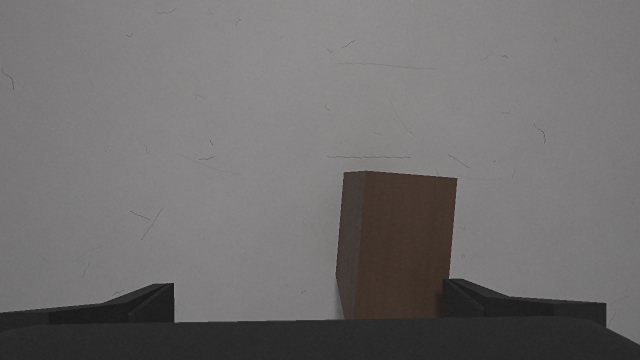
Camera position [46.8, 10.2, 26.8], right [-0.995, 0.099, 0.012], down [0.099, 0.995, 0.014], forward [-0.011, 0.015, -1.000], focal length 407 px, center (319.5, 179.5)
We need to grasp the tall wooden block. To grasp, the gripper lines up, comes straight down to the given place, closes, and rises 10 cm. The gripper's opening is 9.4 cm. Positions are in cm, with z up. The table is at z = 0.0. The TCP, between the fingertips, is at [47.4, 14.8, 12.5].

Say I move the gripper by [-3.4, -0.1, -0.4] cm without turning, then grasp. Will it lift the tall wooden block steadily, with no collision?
No.
